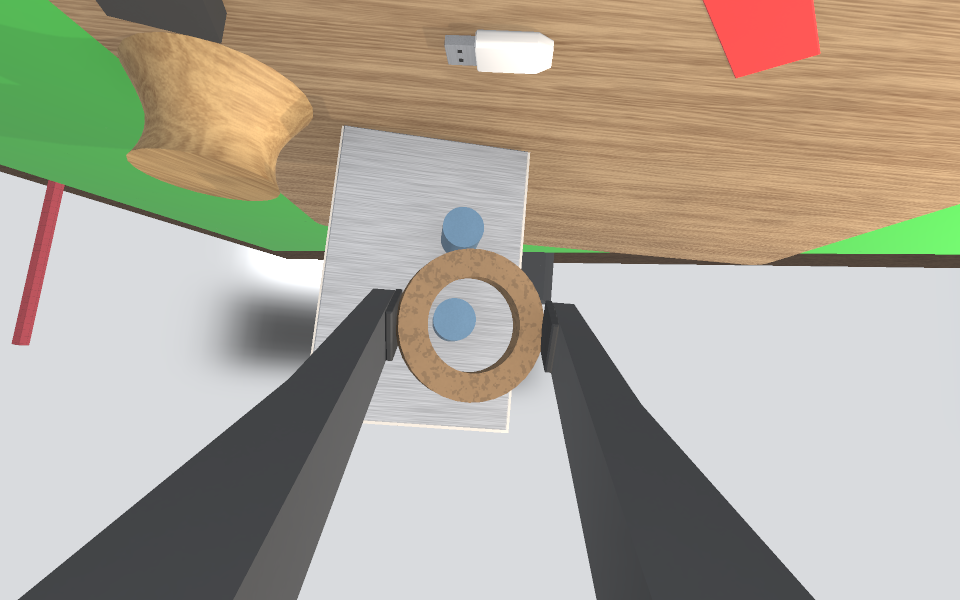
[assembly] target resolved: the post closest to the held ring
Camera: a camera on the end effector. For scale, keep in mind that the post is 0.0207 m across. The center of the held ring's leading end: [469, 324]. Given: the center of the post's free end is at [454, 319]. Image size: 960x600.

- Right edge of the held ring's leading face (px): [536, 325]
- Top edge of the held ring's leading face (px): [470, 252]
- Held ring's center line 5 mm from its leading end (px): [475, 324]
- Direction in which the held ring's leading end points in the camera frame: [-0.33, 0.09, 0.94]
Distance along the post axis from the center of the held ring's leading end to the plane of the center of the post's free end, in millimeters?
Unclear when looking along the axis: about 67 to 90 mm. A side view would help.
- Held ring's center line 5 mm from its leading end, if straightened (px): [471, 323]
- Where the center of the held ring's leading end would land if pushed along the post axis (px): [452, 334]
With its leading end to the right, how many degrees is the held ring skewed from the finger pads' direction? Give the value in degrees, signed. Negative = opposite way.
-17
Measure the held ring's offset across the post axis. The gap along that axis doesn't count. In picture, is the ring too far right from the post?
No
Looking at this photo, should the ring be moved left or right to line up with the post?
It should be moved right.
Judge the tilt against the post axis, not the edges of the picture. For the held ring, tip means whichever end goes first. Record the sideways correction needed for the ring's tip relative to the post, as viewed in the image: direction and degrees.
Right, 12°
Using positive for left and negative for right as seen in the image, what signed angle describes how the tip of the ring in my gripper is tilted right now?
12°
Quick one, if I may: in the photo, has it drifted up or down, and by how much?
Down, 7 mm
